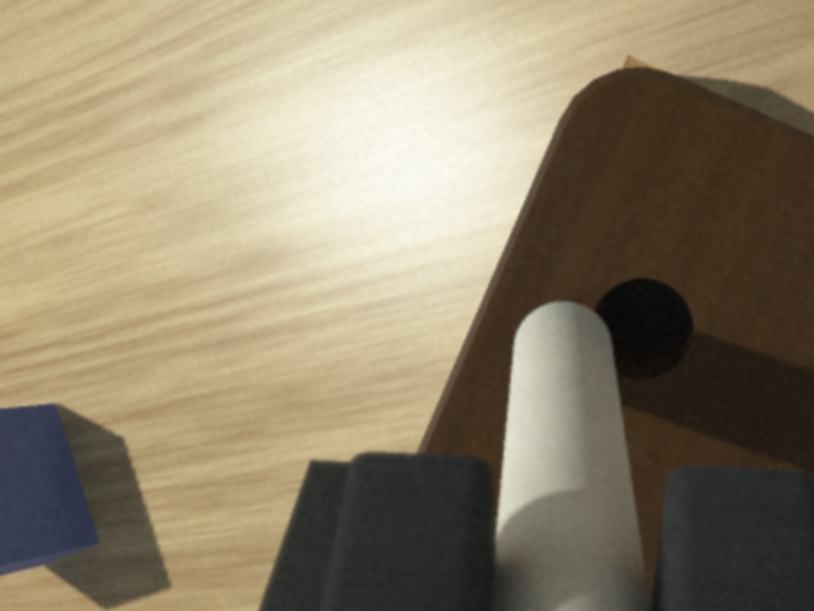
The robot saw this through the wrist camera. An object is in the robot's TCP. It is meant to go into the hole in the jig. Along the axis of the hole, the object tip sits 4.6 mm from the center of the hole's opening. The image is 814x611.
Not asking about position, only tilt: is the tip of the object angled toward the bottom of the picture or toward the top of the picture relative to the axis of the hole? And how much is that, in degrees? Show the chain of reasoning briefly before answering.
Tip at (562, 348)
50 mm back along its center line: (568, 570)
If it were straight, that would be at (470, 480)
The difference has a component of 87.4 px toward the bottom of the picture
At about 13.69 px/mm, that's 87.4 / 13.69 = 6.4 mm
Its rear end leans asin(6.4 / 50) = 7° that way, so its tip points toward the top of the picture
So: Up, 7°
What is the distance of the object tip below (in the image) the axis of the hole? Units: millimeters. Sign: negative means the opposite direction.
1.6
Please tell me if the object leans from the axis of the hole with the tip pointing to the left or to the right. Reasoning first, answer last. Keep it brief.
Tip at (562, 348)
50 mm back along its center line: (568, 570)
If it were straight, that would be at (470, 480)
The difference has a component of 97.2 px to the right
At about 14.34 px/mm, that's 97.2 / 14.34 = 6.8 mm
Its rear end leans asin(6.8 / 50) = 8° that way, so its tip points to the left
So: Left
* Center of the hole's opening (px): (641, 329)
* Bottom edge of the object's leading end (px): (561, 393)
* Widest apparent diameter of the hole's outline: 103 px
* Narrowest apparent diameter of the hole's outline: 100 px
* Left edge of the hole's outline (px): (590, 327)
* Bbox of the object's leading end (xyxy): [514, 301, 611, 393]
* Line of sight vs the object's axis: 18°
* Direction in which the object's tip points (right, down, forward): [0.08, -0.40, 0.91]
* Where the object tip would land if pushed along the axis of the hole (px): (567, 340)
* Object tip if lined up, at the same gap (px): (638, 336)
